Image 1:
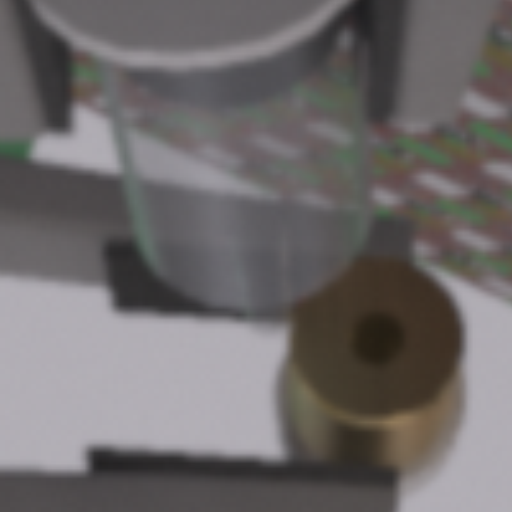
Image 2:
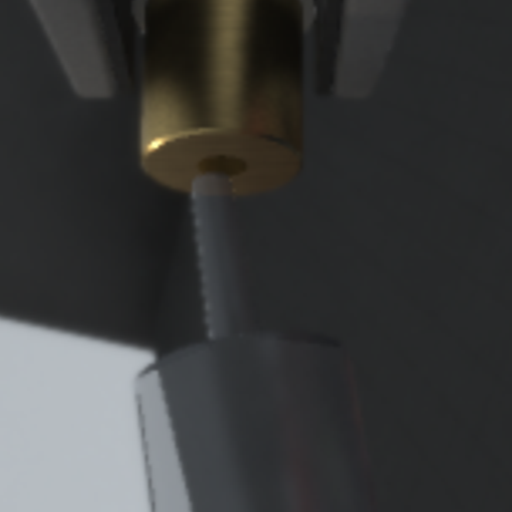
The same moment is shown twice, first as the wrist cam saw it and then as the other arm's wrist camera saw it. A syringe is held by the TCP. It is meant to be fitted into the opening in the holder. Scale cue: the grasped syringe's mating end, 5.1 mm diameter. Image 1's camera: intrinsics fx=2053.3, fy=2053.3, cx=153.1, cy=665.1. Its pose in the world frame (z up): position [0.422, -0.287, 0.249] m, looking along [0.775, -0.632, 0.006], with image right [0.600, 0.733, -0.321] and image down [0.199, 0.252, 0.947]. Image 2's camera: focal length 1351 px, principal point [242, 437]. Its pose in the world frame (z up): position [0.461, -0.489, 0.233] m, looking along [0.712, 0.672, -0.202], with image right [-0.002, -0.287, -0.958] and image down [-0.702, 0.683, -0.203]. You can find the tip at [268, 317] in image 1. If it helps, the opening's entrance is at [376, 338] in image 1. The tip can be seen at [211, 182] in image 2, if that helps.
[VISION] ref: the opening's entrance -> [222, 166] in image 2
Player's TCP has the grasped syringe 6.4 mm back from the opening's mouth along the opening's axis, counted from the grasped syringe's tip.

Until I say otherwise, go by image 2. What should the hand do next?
Swing the syringe's back end 9.0 deg left and 4.3 deg to the far side, pivoting on its tip. Move the syringe 1 mm right and 11 mm to the far side. Then guide it straight in.
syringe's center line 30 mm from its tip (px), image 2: [256, 466]
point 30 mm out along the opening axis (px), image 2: [218, 433]
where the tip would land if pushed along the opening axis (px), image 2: [212, 123]
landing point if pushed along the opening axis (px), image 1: [269, 339]
